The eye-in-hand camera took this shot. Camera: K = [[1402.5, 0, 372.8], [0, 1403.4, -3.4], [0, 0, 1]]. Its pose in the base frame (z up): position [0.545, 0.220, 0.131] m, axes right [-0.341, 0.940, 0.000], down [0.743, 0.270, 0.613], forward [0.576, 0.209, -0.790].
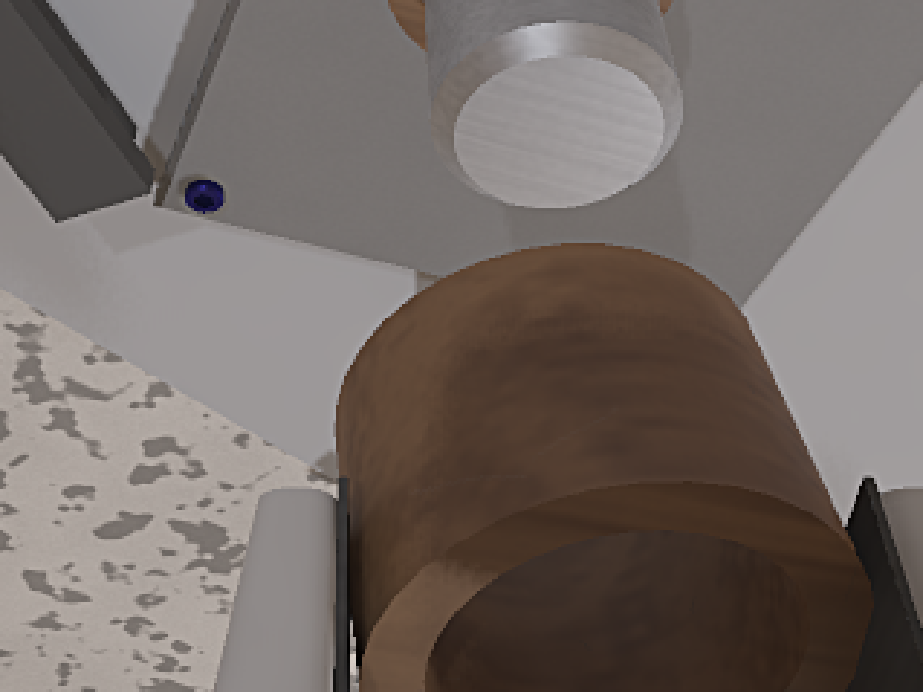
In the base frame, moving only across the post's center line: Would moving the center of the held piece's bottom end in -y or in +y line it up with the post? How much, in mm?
+y, 3.2 mm
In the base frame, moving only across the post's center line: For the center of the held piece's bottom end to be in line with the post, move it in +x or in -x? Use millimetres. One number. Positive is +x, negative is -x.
-1.1
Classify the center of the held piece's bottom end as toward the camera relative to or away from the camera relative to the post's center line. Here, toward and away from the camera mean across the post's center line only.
Toward
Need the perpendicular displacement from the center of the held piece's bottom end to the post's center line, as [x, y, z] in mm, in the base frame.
[-1.1, 3.2, 0.0]
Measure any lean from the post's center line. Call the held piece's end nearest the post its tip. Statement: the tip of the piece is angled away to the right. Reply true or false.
false
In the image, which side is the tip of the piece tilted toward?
Left
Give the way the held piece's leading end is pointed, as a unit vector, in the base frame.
[0.16, -0.04, -0.99]
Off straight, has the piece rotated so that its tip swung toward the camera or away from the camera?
Away from the camera
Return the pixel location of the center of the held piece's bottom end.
x=548, y=409
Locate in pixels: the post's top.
x=558, y=135
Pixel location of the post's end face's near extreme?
x=548, y=56
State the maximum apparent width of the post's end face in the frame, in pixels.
210 px
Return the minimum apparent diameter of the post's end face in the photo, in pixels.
151 px
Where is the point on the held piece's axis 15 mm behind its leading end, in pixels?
x=601, y=603
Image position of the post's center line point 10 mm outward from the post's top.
x=572, y=225
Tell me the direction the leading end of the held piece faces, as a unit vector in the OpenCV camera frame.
[-0.10, -0.50, 0.86]
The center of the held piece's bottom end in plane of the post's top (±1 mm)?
No
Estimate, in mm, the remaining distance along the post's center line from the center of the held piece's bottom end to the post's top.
26.7 mm
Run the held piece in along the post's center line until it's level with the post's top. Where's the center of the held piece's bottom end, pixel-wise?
x=516, y=134
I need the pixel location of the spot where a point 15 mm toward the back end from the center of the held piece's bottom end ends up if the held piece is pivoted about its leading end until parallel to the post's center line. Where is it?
x=574, y=624
